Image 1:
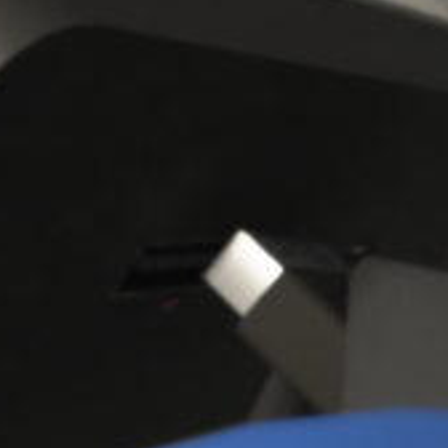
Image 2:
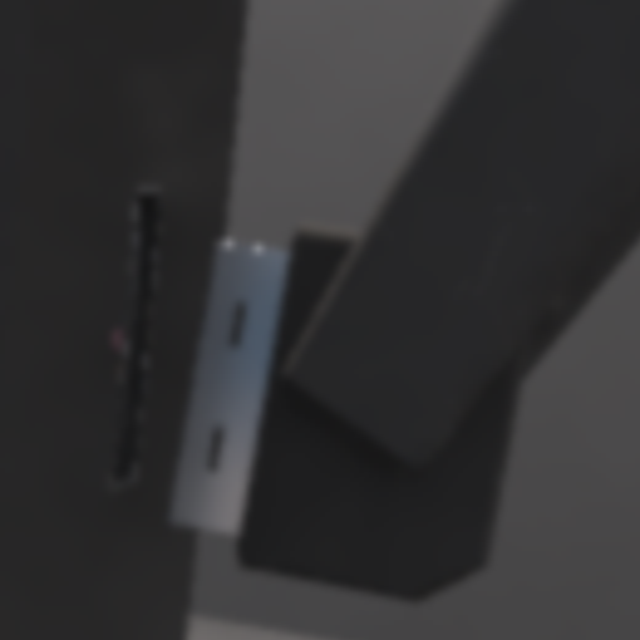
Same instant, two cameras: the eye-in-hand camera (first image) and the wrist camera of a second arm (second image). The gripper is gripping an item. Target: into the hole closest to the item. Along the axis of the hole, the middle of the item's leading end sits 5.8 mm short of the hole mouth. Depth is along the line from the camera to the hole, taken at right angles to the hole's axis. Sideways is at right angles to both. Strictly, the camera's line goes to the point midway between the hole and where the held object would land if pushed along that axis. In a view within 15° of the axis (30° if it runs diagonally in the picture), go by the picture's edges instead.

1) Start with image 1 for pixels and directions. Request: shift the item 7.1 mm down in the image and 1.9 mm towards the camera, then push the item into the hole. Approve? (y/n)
No. Swing the item's rear end 2 deg towards the camera, pivoting on its leading end. Roll it 8 deg counterclockwise, as seen from its rear end. Then make that move, and slide it straight in.
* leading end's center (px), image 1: (268, 259)
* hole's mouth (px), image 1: (197, 264)
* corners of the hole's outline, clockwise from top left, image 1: (145, 245), (271, 239), (240, 281), (111, 293)
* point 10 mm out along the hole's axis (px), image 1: (247, 315)
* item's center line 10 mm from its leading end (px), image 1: (321, 309)
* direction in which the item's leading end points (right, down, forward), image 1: [-0.71, -0.62, 0.34]
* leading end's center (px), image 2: (201, 383)
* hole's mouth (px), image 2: (136, 337)
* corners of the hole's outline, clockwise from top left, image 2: (138, 192), (160, 192), (134, 477), (112, 485)
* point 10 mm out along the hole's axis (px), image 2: (229, 348)
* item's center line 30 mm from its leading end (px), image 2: (477, 432)
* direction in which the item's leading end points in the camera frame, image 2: [-0.94, -0.21, 0.27]
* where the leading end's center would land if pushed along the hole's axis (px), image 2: (149, 377)
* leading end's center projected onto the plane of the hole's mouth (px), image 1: (239, 230)
